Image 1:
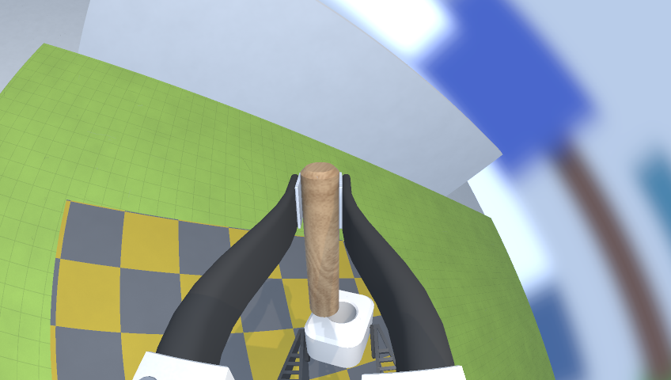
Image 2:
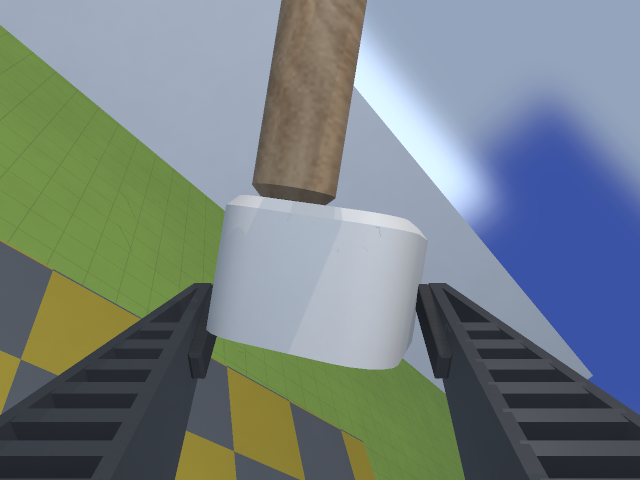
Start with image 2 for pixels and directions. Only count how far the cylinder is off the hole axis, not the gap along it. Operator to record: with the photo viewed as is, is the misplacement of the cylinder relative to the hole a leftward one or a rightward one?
Leftward
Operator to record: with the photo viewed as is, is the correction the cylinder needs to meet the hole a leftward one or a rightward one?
Rightward
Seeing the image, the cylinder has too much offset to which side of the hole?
The left
